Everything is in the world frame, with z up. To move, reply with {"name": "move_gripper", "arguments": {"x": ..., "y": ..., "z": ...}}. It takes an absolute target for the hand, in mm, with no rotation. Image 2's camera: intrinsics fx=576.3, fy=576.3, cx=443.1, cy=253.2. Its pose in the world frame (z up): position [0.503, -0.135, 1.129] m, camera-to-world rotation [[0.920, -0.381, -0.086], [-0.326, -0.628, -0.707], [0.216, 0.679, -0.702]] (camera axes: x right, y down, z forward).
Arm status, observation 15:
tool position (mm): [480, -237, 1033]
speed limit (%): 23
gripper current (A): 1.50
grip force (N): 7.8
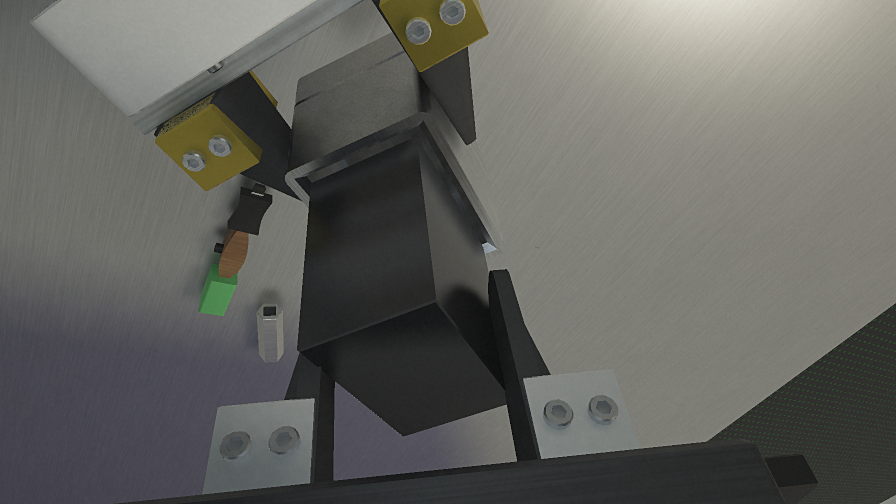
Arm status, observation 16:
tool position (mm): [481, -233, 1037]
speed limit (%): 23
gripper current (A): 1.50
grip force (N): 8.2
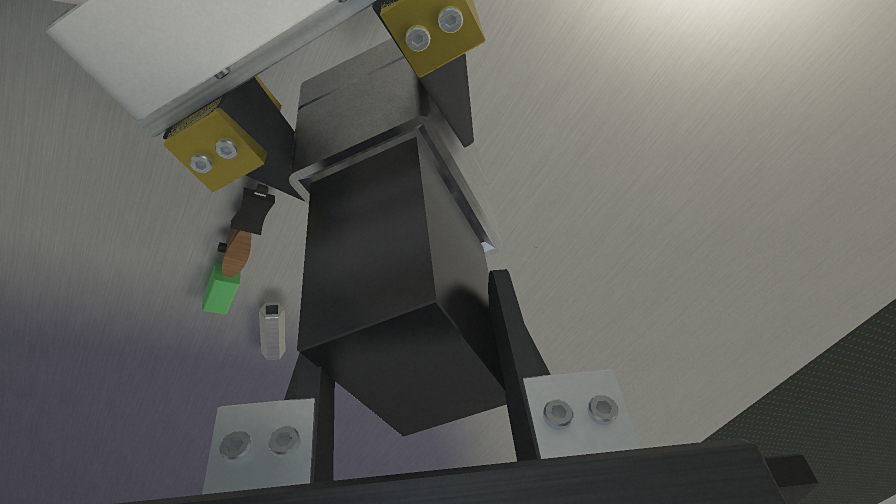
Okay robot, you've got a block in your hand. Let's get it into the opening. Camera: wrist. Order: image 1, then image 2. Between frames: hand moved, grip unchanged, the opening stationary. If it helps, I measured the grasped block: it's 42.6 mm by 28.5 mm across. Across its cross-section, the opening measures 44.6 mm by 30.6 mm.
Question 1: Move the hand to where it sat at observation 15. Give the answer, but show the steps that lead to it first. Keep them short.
Now at [481, -233, 1037]
Move by [-1, -4, -4]
x: 481 - 1 = 480
y: -233 - 4 = -237
z: 1037 - 4 = 1033
Answer: {"name": "move_gripper", "arguments": {"x": 480, "y": -237, "z": 1033}}
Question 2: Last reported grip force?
8.2 N
